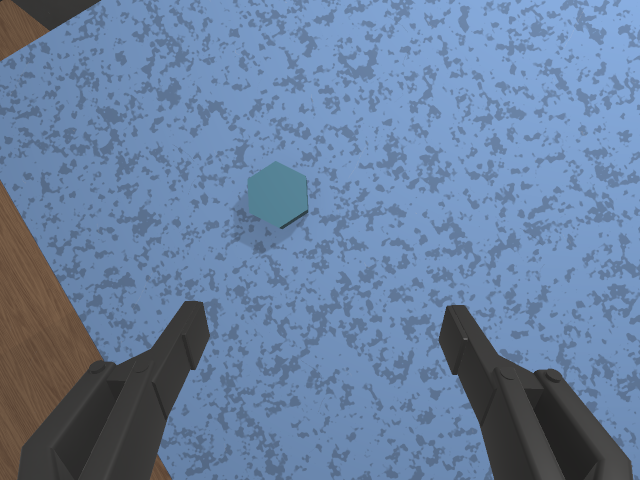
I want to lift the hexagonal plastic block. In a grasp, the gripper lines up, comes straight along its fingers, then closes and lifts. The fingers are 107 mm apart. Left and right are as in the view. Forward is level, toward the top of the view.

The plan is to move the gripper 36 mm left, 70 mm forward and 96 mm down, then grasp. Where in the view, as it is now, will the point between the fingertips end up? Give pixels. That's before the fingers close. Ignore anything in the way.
(276, 200)

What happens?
It's held firmly, and lifts cleanly.

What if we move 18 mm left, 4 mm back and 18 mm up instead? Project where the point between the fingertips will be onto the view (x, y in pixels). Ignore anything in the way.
(278, 339)

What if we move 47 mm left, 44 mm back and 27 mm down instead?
(236, 392)

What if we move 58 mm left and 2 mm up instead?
(194, 321)

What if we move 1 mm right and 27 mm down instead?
(325, 309)

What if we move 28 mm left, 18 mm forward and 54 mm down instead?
(279, 272)

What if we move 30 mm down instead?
(323, 309)

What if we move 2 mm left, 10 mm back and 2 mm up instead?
(319, 344)

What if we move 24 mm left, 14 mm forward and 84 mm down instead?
(290, 274)
